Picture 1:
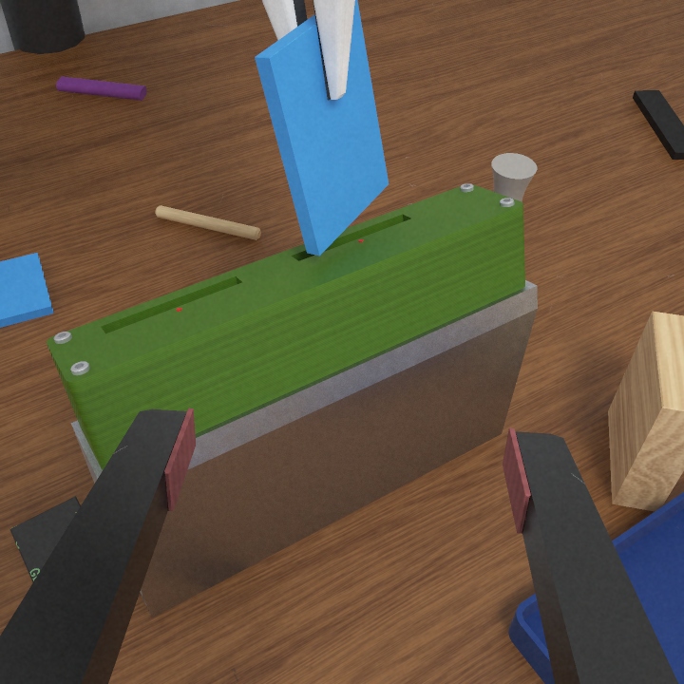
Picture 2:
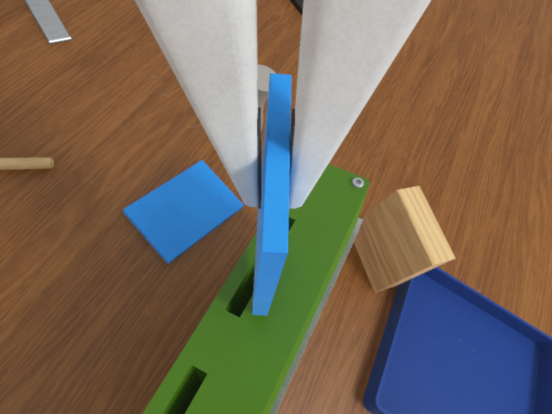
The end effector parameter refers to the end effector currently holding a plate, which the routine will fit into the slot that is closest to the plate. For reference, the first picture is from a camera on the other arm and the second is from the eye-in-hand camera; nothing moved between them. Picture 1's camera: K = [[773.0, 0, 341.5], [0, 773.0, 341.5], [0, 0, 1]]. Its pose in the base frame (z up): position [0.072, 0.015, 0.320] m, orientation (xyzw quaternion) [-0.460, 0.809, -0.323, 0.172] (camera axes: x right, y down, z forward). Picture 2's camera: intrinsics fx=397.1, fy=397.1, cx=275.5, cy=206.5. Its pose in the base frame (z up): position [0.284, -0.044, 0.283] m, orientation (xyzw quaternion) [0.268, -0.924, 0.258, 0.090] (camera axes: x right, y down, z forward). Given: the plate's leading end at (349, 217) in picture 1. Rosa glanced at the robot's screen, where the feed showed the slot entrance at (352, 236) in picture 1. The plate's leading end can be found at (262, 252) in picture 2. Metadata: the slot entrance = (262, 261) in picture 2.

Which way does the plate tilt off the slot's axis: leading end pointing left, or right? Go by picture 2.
left

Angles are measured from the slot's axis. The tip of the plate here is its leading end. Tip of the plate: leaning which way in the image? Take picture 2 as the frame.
Left

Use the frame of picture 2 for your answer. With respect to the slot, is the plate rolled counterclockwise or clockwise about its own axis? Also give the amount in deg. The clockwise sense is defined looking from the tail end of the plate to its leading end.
counterclockwise, 25°

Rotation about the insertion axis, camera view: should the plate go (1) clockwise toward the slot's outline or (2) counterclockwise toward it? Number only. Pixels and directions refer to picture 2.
1

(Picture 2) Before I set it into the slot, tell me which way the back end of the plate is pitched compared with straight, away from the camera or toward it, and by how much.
Toward the camera by 10°

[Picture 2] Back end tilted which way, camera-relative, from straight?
Toward the camera.
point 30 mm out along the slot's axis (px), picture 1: (341, 163)
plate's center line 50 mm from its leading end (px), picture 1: (323, 95)
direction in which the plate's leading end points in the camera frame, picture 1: [0.19, 0.74, 0.65]
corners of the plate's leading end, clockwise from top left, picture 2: (258, 196), (272, 197), (267, 315), (252, 314)
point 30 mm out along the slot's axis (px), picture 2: (262, 223)
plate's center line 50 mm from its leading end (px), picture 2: (271, 198)
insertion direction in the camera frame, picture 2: [-0.02, 0.58, 0.82]
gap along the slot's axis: 8.1 mm
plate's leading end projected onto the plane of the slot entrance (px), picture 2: (262, 261)
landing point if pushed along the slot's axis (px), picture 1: (352, 236)
